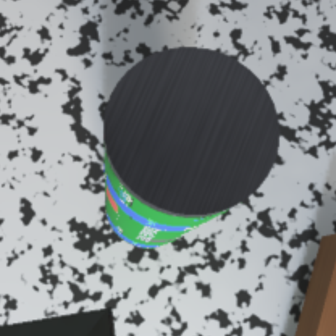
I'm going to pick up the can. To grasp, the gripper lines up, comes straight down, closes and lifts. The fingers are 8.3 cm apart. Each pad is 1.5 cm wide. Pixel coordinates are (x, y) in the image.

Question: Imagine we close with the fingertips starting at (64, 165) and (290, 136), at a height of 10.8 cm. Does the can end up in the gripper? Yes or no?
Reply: Yes
